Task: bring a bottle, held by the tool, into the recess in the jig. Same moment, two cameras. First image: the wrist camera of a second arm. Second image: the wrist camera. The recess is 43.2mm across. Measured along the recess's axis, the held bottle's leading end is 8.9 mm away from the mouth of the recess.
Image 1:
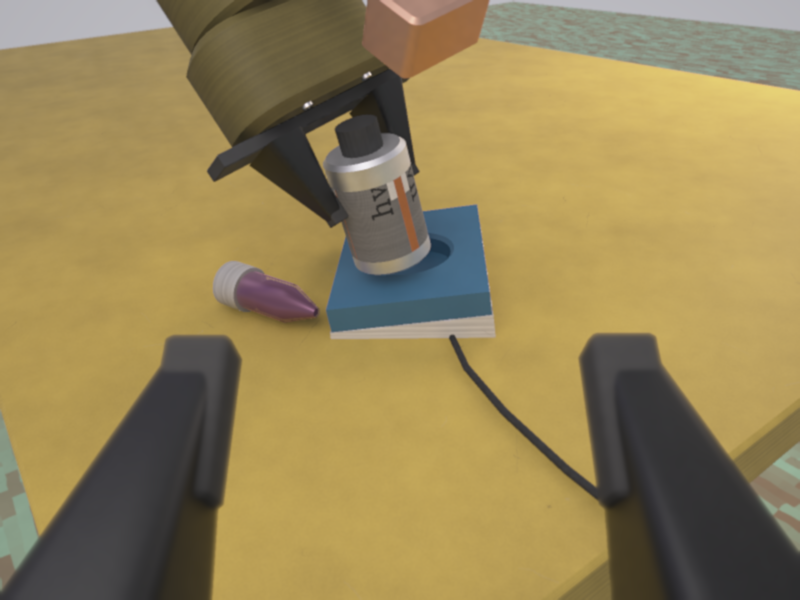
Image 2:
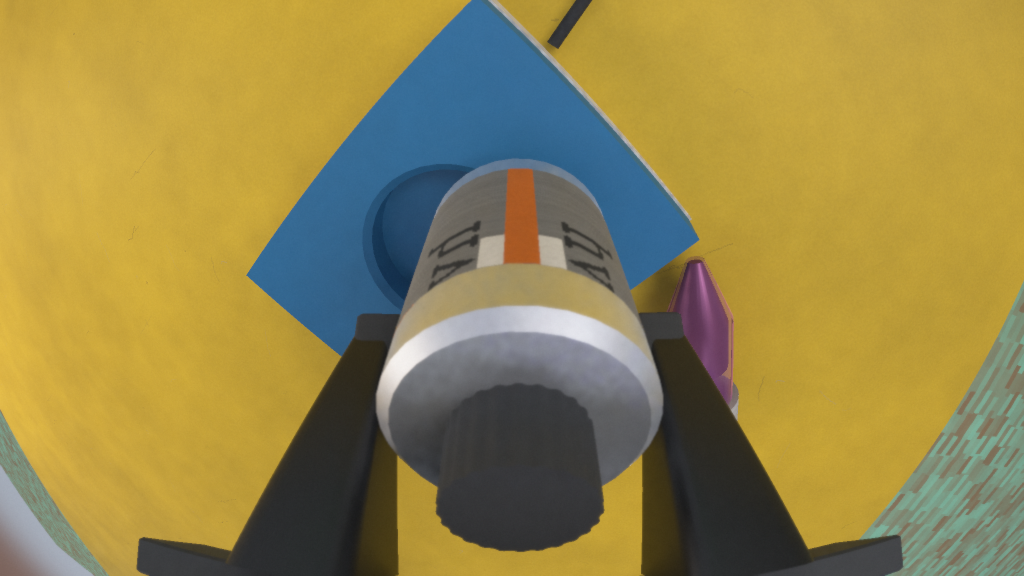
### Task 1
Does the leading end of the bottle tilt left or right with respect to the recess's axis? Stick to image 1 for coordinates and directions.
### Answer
right
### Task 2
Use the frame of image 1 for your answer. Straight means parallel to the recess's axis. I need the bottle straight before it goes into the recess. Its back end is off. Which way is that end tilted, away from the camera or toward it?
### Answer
Toward the camera.
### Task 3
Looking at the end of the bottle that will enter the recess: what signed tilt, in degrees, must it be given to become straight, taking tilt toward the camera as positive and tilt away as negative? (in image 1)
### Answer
2°
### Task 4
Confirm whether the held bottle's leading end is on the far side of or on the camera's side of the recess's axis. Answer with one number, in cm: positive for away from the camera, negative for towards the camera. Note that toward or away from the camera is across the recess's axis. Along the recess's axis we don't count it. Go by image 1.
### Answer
-1.85
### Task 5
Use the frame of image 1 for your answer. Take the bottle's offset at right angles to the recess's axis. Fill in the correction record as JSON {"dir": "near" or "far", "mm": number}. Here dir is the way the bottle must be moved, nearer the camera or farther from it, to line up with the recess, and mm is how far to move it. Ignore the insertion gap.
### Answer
{"dir": "far", "mm": 18.5}
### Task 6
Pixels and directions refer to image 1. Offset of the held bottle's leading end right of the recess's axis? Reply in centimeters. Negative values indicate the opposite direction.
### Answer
-0.81
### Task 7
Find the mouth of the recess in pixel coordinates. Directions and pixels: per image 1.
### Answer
(409, 252)
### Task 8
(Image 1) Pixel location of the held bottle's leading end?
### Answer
(393, 256)
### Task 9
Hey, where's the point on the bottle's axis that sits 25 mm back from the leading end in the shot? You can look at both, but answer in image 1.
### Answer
(380, 211)
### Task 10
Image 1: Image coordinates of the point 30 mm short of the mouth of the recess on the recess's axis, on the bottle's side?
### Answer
(400, 199)
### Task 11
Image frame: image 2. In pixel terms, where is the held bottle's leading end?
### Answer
(518, 238)
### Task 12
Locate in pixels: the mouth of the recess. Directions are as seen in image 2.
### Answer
(450, 254)
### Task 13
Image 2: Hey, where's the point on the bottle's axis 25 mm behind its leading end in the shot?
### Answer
(519, 301)
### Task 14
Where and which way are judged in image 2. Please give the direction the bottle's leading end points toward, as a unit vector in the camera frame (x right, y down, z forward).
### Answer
[0.01, -0.53, 0.84]
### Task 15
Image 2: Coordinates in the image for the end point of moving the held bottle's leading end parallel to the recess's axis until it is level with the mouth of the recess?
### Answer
(522, 222)
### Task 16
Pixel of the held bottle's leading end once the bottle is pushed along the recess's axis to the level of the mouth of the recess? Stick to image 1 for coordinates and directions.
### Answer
(396, 271)
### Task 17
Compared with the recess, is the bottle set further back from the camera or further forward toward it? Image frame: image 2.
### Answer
Further forward
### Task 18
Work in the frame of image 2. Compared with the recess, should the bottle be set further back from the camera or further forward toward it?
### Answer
Further back
